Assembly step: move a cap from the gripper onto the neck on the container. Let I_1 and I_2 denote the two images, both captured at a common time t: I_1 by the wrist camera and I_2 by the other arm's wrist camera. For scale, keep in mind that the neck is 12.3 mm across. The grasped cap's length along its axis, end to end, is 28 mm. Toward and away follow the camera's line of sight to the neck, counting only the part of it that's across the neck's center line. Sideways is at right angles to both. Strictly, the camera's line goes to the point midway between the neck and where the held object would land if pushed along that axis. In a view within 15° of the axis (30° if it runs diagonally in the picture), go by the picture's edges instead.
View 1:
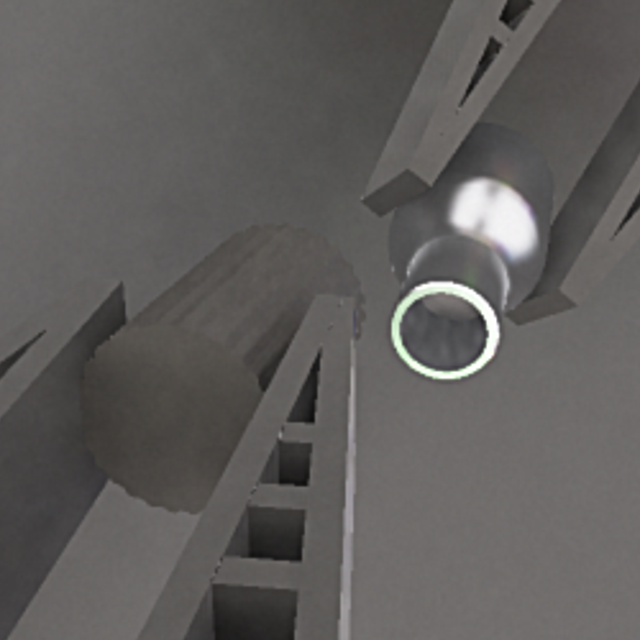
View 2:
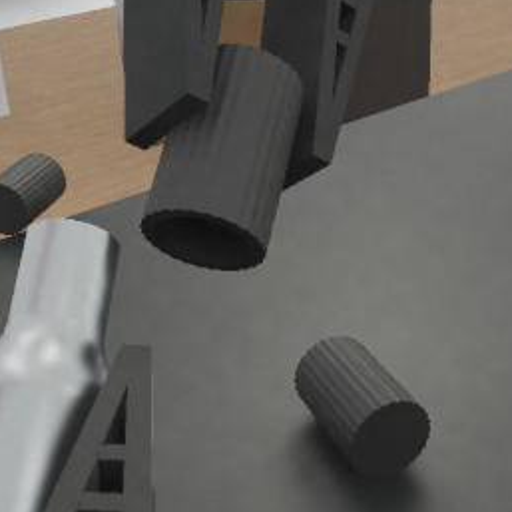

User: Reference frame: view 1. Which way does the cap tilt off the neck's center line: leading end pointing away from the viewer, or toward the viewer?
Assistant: away
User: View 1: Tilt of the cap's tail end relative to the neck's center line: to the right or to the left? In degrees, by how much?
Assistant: left, 7 degrees
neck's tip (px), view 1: (443, 332)
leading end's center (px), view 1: (283, 302)
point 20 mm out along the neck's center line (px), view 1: (417, 429)
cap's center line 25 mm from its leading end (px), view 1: (187, 407)
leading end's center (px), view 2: (202, 241)
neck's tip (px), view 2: (74, 239)
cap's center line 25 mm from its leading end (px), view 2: (241, 97)
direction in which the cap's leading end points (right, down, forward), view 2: [-0.20, 0.90, -0.39]
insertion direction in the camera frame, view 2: [-0.08, 0.91, -0.40]
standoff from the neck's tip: 4 mm
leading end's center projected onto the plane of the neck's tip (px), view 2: (198, 270)
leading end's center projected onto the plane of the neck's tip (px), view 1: (293, 285)
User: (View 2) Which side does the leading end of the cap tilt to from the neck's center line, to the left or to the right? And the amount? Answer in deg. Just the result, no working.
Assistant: left, 7 degrees
